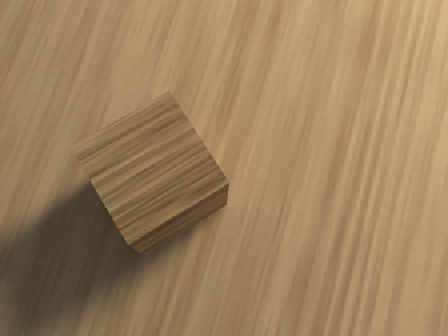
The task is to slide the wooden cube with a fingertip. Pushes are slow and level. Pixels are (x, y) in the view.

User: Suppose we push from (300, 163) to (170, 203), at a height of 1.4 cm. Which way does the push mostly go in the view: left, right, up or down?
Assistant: left

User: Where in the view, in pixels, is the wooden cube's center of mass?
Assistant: (155, 178)

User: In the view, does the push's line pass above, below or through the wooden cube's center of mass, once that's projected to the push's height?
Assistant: Below it

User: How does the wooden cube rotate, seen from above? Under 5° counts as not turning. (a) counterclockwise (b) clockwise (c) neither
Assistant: b
